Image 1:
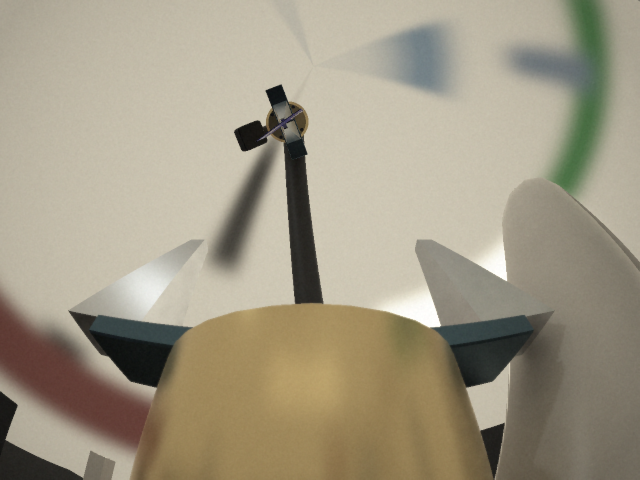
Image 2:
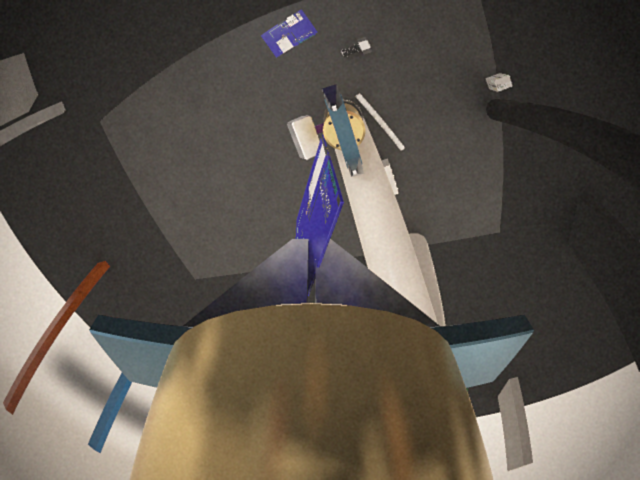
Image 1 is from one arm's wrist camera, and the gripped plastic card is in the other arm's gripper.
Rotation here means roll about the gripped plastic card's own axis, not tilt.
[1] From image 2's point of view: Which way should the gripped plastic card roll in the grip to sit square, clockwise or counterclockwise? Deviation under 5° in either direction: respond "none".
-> counterclockwise

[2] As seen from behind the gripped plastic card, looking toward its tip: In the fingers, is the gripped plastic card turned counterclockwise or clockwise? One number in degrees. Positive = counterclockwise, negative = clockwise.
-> -16

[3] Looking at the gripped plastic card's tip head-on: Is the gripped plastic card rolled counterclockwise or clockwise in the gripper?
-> counterclockwise

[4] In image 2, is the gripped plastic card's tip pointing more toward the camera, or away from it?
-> away
